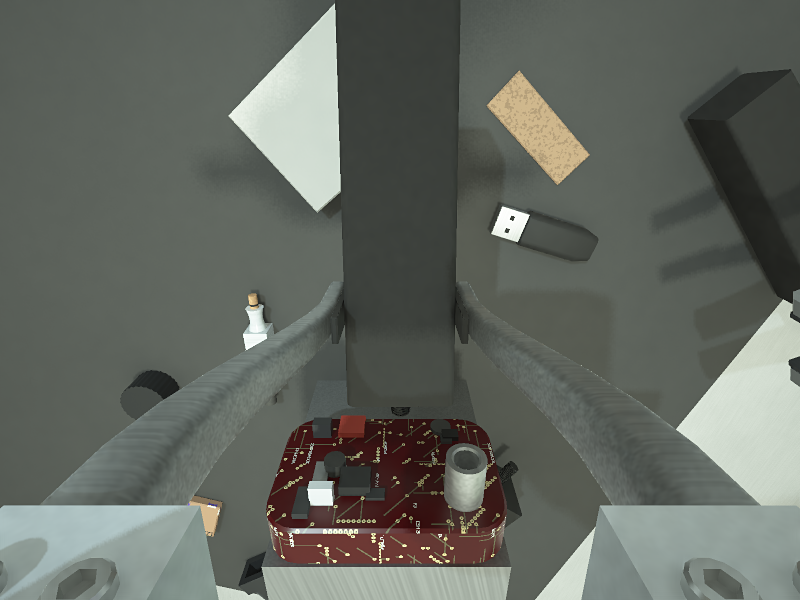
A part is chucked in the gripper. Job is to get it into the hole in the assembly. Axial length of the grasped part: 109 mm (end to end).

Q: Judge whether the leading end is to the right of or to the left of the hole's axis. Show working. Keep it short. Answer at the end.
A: Leading end at x=400, y=410, hole at x=466, y=458
Gap along the axis ≈ 8.3 mm
Pushed straight in, it lands at x=400, y=431
Its miss has a component of 66.9 px to the left
Scale that way ≈ 3.33 px/mm
Offset = 66.9 / 3.33 = 20.1 mm
Answer: Left
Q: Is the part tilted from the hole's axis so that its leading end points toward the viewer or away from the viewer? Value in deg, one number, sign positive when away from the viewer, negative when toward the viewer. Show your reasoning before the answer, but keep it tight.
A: Leading end at x=400, y=410
50 mm back along its center line: x=399, y=257
If it were straight, that would be at x=400, y=254
The difference has a component of 2.6 px toward the viewer
At about 1.33 px/mm, that's 2.6 / 1.33 = 2.0 mm
Its rear end leans asin(2.0 / 50) = 2° that way, so its leading end points away from the viewer
Answer: 2
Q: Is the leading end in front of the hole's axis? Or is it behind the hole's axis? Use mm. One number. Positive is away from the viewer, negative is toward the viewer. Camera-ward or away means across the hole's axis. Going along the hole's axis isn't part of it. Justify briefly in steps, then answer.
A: Leading end at x=400, y=410, hole at x=466, y=458
Gap along the axis ≈ 8.3 mm
Pushed straight in, it lands at x=400, y=431
Its miss has a component of 21.3 px away from the viewer
Scale that way ≈ 2.41 px/mm
Offset = 21.3 / 2.41 = 8.8 mm
Answer: 8.8
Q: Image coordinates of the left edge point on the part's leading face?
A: x=391, y=410
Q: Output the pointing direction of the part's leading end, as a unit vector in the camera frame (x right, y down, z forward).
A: [0.01, 0.89, 0.45]
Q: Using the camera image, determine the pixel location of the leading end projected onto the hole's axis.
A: x=468, y=436
